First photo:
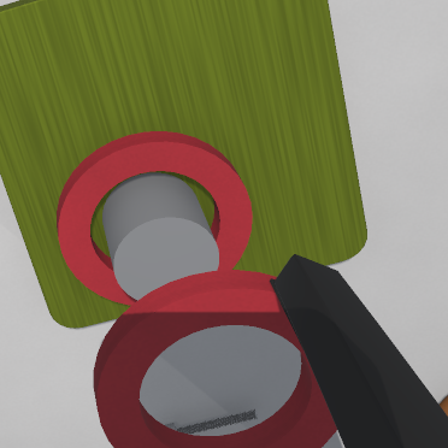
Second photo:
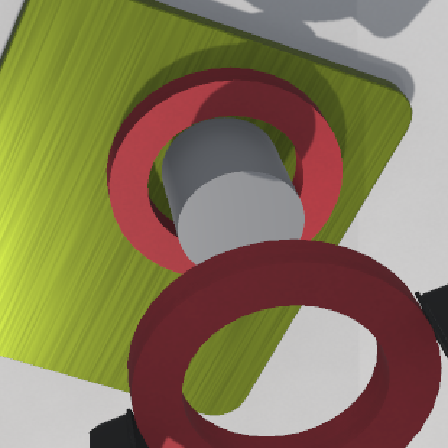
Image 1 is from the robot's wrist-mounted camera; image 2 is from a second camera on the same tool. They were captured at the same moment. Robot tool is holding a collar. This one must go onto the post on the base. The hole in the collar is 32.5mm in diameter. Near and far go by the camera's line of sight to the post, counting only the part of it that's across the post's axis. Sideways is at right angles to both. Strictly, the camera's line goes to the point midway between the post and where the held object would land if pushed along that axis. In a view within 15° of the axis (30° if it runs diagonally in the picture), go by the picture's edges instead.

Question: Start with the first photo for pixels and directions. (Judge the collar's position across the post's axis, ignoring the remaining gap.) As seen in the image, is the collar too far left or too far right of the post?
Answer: Too far right
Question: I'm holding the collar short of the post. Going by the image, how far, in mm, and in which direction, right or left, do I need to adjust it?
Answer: 2.8 mm, left
